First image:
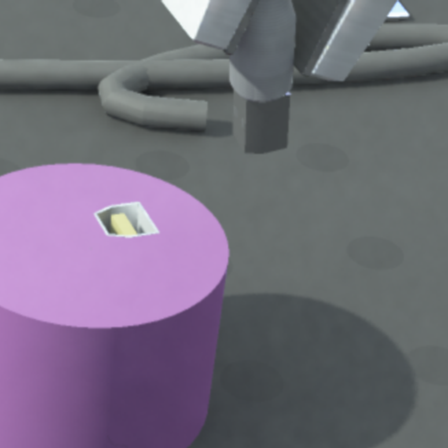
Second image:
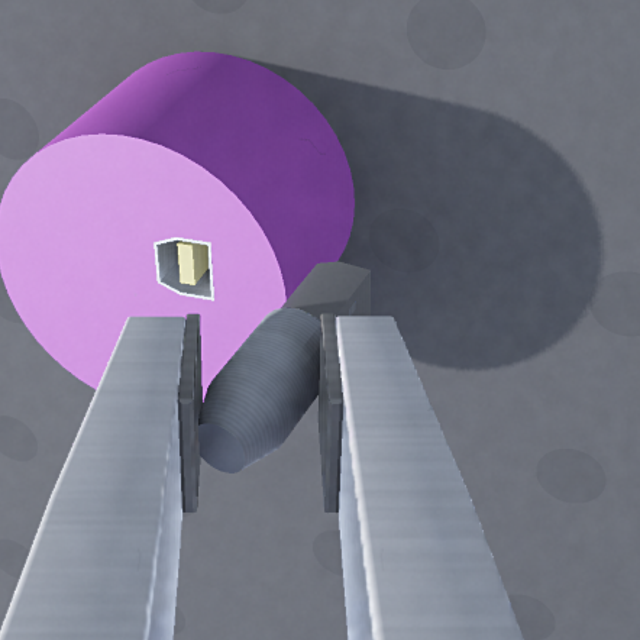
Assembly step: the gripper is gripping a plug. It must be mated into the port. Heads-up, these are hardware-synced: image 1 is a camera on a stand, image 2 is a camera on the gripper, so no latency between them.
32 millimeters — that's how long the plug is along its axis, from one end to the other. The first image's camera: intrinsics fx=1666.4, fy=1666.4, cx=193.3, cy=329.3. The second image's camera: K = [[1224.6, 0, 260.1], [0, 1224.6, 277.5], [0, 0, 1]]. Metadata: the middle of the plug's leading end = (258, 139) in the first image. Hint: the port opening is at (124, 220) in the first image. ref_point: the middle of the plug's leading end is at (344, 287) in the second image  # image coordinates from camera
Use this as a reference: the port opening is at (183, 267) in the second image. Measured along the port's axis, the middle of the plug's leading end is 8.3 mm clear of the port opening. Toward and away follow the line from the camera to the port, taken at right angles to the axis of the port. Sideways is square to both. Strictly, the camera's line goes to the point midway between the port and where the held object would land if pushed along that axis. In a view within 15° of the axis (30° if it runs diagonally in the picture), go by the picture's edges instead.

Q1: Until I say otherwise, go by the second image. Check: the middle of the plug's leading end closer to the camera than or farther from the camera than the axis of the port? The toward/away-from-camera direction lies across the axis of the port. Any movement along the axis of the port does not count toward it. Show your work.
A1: The second image: leading end at (344, 287), port at (183, 267)
The first image: leading end at (258, 139), port at (124, 220)
Let g be the gap along the axis, d the offset away from the second image's camera, and s the offset to the right in the second image
s ≈ 18.9 mm
In the second image it looks -10.8 mm out along the axis: 0.63 g + 0.77 d - 0.07 s = -10.8
In the first image it looks 15.9 mm out along the axis: 0.83 g - 0.56 d - 0.08 s = 15.9
Solving: g = 8.2 mm, d = -19.0 mm
=> closer
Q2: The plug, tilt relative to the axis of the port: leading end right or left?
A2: right
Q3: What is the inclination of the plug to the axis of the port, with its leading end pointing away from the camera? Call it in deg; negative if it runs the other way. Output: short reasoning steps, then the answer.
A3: If it were straight, the plug would be seen about 35° from end-on
It's seen about 44° from end-on
Its back end leans 44 - 35 = 9° farther from the camera, so its leading end points closer to the camera
=> -9
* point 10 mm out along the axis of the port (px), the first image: (129, 169)
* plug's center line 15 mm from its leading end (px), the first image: (261, 68)
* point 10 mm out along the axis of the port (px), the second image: (153, 303)
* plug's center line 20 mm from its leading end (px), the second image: (269, 383)
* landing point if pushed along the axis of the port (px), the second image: (363, 256)
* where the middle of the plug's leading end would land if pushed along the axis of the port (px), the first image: (252, 180)
